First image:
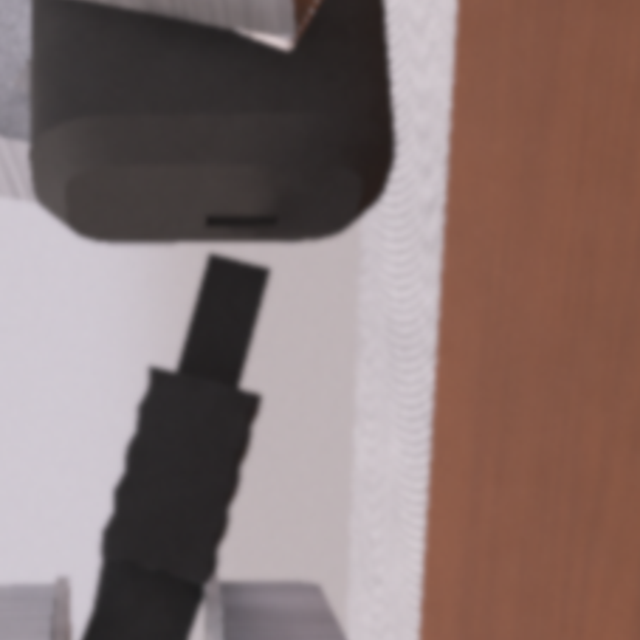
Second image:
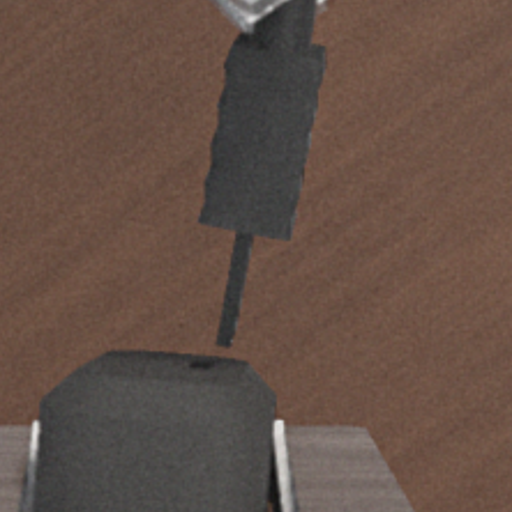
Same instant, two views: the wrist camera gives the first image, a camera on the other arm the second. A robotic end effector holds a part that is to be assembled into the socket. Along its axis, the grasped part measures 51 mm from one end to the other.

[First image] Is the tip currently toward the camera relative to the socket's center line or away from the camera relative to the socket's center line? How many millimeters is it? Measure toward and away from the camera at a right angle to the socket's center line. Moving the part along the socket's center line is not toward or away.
1.7 mm away

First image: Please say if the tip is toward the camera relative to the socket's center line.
No

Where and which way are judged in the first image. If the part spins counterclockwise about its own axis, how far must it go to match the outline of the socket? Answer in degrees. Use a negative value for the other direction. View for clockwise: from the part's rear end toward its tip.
0

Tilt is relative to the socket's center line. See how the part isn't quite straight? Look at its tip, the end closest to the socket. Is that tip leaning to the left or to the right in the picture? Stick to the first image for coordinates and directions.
Right

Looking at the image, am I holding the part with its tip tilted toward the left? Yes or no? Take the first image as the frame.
No

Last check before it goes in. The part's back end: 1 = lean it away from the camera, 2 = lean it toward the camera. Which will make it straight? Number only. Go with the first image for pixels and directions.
2
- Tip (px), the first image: x=239, y=262
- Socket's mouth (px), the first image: x=241, y=220
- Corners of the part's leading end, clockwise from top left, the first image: x=208, y=251, x=271, y=268, x=270, y=273, x=208, y=257
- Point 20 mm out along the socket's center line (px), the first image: x=252, y=507
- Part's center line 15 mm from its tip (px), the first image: x=182, y=473
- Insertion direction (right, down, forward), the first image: [-0.02, -0.93, 0.36]
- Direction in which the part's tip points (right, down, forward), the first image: [0.26, -0.94, 0.23]
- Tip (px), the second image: x=226, y=336
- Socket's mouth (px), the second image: x=201, y=365
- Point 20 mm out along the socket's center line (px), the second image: x=220, y=95
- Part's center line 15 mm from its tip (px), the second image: x=262, y=141
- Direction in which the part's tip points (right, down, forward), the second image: [-0.15, 0.94, 0.31]
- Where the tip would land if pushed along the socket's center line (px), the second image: x=224, y=367
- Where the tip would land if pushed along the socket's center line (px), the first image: x=238, y=232
